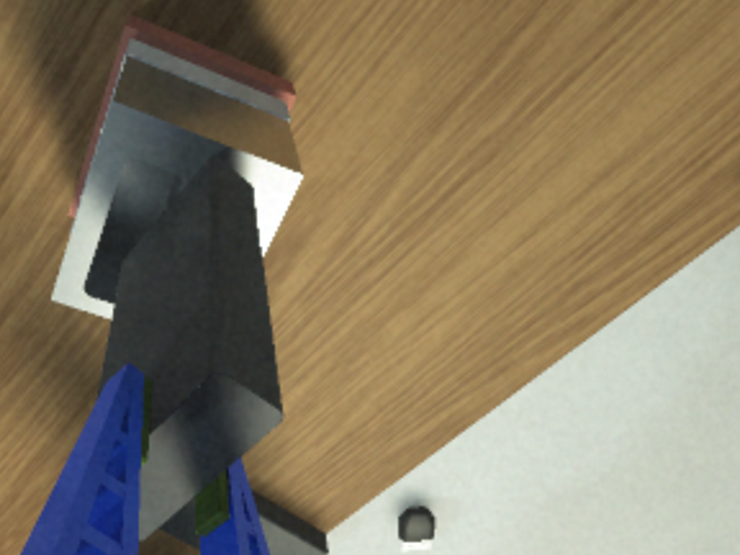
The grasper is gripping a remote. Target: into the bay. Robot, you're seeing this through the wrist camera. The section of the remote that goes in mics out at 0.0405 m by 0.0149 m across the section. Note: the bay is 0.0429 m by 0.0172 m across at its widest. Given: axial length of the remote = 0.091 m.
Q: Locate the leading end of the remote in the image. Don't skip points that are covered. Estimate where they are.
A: (185,228)

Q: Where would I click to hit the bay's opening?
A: (133,239)

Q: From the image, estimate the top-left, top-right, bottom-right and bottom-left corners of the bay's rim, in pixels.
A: (127,155), (191,179), (138,312), (80,293)

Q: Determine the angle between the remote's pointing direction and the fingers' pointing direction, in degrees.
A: 3.3 deg

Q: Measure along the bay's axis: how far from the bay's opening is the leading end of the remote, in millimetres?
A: 0.3 mm

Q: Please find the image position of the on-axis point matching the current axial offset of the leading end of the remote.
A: (133,240)

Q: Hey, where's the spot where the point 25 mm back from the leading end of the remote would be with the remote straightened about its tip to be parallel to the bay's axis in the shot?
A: (183,275)

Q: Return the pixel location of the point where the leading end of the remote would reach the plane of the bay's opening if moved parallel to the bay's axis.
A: (185,228)

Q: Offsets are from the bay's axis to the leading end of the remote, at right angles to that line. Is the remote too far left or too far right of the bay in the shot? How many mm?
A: Right, 13.6 mm

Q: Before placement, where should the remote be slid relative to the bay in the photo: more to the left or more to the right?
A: It should be slid more to the left.

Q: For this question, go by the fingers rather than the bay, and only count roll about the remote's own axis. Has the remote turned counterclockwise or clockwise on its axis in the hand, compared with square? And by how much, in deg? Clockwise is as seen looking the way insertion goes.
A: Counterclockwise, 4.9 deg

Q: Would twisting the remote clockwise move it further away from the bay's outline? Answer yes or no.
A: Yes

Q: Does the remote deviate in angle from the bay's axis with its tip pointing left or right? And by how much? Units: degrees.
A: 0.0 deg

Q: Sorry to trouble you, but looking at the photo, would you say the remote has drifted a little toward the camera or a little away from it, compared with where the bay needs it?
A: toward

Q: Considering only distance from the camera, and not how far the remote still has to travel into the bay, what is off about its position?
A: It is too close to the camera

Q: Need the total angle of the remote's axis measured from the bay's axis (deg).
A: 0.5 deg
